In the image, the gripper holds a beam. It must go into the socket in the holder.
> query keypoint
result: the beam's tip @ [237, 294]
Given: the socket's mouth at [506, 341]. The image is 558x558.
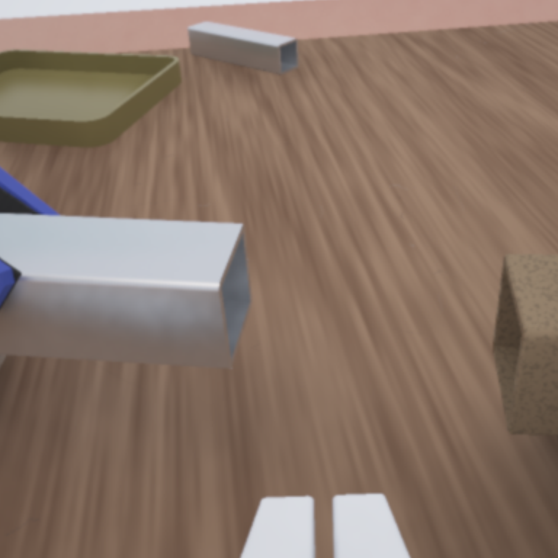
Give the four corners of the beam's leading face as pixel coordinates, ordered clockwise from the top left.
[243, 220], [252, 302], [230, 372], [218, 285]
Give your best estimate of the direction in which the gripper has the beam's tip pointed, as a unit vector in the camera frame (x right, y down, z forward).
[1.00, 0.04, -0.09]
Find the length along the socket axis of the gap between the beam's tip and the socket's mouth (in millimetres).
50.6 mm
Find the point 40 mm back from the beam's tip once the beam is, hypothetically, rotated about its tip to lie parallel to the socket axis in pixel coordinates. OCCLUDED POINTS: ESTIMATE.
[29, 289]
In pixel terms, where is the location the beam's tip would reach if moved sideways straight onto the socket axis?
[242, 332]
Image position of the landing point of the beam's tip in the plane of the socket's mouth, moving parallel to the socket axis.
[512, 302]
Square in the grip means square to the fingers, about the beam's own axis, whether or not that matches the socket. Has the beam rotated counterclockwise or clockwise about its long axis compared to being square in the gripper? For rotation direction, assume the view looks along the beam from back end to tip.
Clockwise
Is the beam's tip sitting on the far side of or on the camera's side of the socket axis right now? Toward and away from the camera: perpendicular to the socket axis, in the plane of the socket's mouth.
Camera's side
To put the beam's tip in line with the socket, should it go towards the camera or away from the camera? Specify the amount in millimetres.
Away, 6.5 mm
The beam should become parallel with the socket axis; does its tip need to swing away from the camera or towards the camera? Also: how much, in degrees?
Away, 1°
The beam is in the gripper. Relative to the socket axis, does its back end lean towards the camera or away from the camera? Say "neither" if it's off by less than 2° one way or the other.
neither
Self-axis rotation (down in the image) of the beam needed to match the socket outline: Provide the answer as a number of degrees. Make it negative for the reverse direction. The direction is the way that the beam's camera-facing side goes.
-2
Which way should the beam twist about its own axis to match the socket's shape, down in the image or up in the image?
Up
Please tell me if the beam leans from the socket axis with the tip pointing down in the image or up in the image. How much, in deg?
Down, 1°
